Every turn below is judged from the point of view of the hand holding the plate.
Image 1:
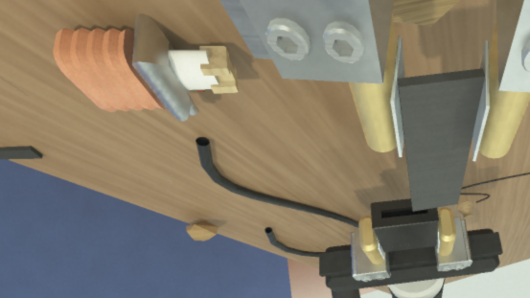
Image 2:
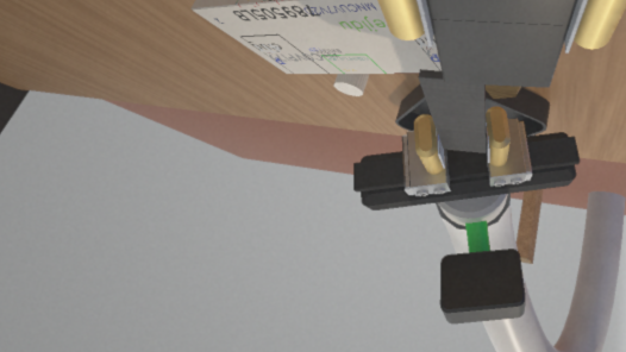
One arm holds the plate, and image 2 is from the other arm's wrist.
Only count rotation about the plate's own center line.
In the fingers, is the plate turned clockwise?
no
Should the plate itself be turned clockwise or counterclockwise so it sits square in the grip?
clockwise
